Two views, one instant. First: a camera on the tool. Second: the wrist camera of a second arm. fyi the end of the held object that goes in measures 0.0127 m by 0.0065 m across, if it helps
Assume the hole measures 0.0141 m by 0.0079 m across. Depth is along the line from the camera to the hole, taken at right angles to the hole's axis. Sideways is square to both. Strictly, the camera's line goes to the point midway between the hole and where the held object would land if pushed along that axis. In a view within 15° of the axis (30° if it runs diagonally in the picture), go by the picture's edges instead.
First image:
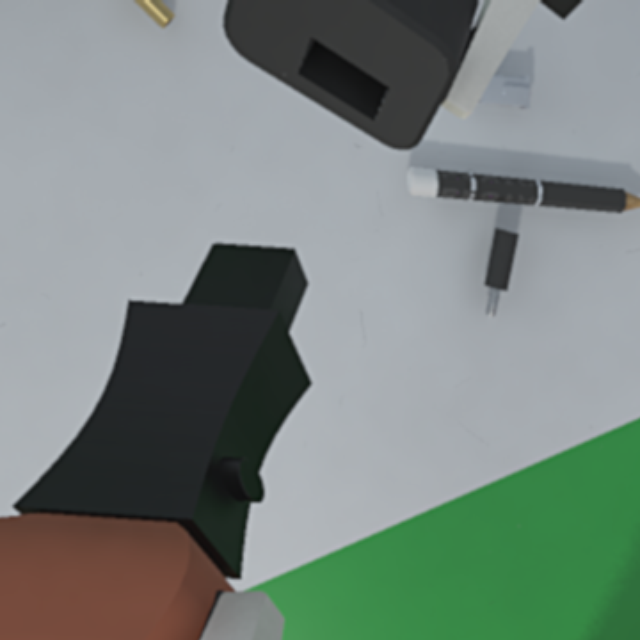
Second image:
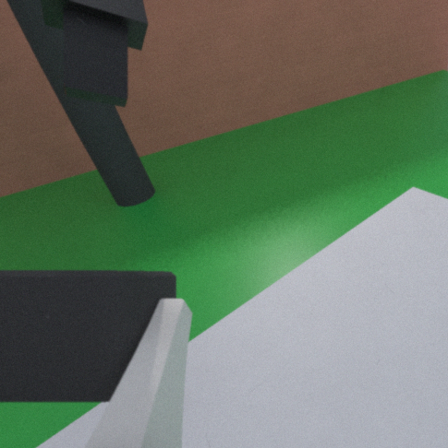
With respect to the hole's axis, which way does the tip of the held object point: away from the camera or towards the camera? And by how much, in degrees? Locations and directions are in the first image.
0°

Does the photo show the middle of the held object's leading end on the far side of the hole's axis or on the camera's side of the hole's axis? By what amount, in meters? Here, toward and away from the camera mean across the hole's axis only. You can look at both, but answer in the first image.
Far side, 0.006 m

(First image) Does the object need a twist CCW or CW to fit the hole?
It needs a 34° twist CW.
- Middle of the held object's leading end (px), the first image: x=262, y=261
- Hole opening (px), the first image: x=343, y=80
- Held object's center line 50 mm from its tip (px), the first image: x=138, y=534
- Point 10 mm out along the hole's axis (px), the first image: x=329, y=113
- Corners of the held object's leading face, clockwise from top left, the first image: x=215, y=242, x=294, y=248, x=307, y=280, x=231, y=274
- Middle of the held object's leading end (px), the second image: x=96, y=97
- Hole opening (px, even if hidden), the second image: x=79, y=271
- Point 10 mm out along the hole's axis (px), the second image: x=79, y=227
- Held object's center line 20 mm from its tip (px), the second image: x=96, y=14
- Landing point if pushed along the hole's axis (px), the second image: x=96, y=271
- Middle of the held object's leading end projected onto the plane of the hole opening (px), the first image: x=333, y=106

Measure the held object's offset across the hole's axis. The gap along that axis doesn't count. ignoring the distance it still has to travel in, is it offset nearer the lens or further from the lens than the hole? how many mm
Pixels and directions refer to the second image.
further from the lens, 5 mm

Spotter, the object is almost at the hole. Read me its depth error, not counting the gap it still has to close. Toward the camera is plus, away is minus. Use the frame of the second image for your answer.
-5 mm
